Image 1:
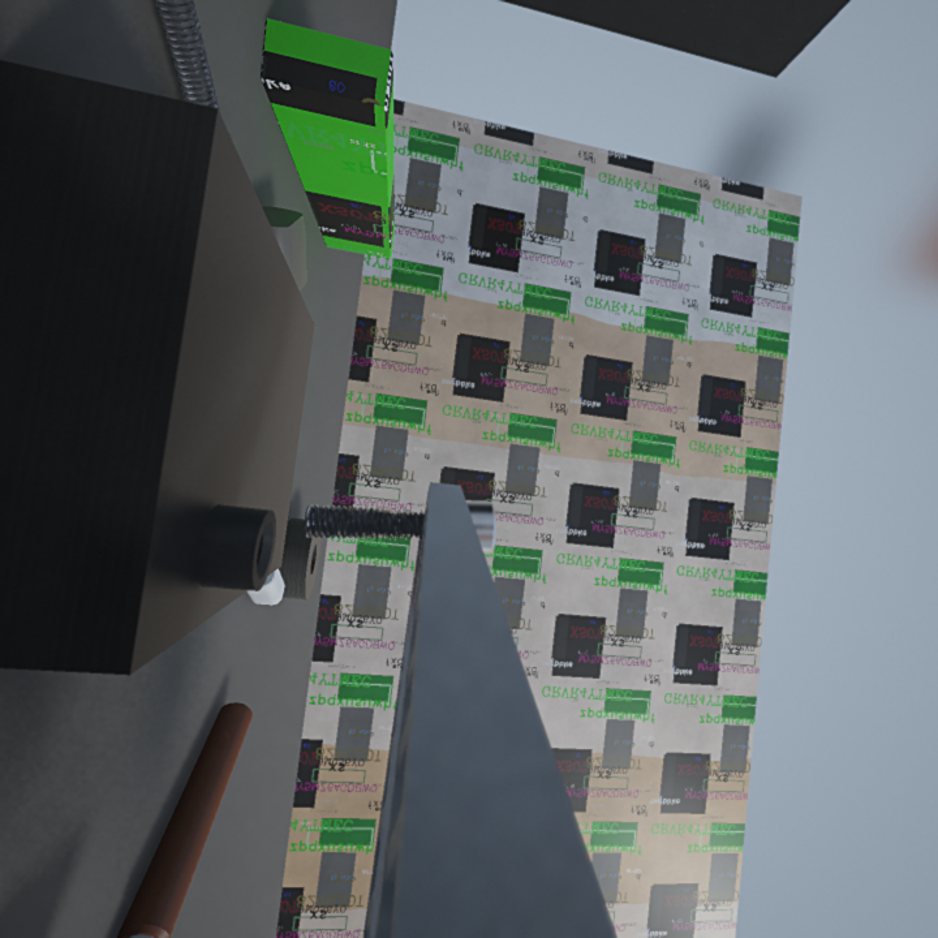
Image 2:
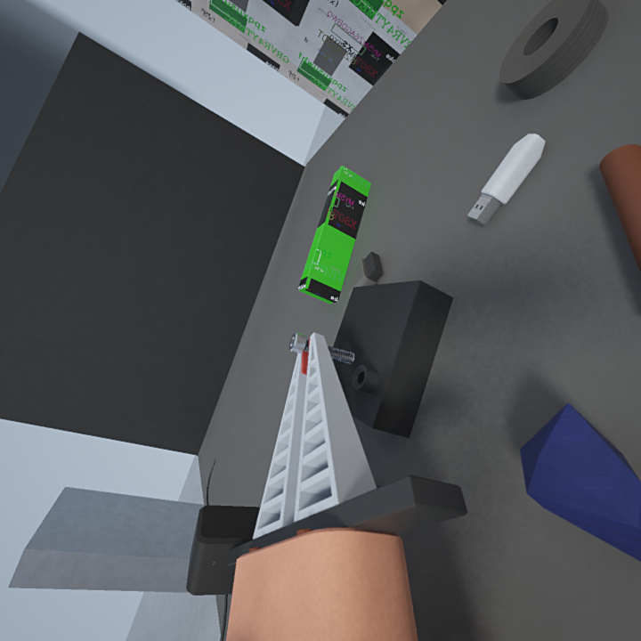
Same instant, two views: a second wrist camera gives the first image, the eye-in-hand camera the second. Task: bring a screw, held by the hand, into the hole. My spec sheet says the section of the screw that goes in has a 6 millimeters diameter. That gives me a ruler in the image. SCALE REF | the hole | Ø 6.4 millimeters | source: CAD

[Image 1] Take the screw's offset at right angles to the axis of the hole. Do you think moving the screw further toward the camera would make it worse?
No
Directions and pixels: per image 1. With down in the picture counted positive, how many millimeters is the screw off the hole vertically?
-5.4 mm
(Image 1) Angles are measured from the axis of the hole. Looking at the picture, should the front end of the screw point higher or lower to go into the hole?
higher
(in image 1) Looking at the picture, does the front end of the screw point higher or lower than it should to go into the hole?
lower
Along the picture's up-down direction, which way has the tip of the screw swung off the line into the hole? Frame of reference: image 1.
Downward
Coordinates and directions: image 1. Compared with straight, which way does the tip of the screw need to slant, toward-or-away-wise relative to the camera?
Toward the camera
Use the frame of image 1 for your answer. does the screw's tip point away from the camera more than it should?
yes
